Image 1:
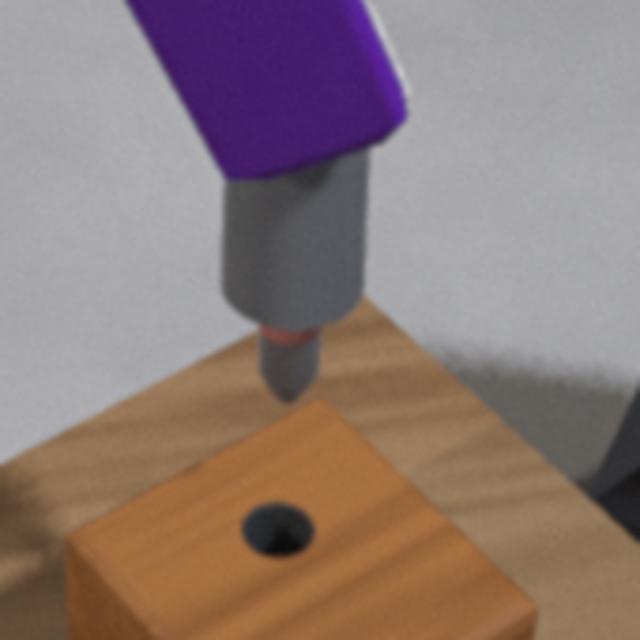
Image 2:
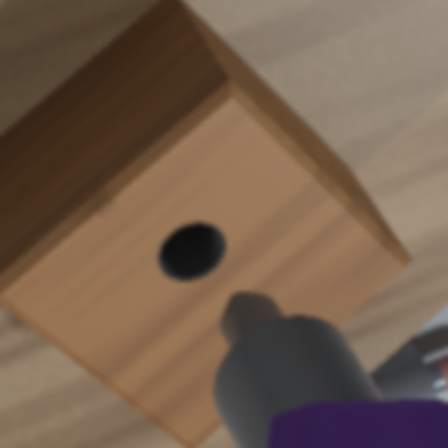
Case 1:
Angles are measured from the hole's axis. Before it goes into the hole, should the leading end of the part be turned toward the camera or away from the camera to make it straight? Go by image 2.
toward

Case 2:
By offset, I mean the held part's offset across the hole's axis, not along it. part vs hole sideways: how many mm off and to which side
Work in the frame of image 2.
1.3 mm, right

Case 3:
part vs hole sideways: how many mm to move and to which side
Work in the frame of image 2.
1.3 mm, left

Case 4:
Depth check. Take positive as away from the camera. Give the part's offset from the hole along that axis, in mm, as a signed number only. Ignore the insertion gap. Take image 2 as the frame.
-2.6

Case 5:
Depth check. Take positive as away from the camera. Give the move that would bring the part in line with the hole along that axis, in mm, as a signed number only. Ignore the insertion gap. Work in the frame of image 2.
+2.6

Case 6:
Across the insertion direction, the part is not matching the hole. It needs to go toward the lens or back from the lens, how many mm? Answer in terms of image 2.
Back from the lens, 2.6 mm.
